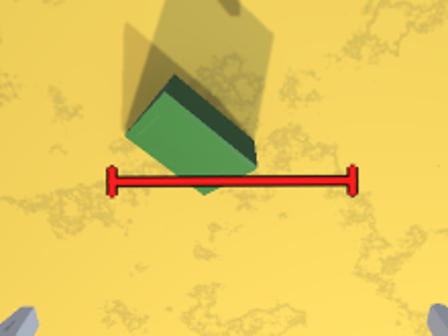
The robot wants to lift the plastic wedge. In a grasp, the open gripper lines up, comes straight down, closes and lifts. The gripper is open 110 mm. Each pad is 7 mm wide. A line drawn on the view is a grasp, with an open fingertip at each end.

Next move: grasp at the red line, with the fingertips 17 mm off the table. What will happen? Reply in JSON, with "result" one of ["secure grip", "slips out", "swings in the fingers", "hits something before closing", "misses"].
{"result": "slips out"}
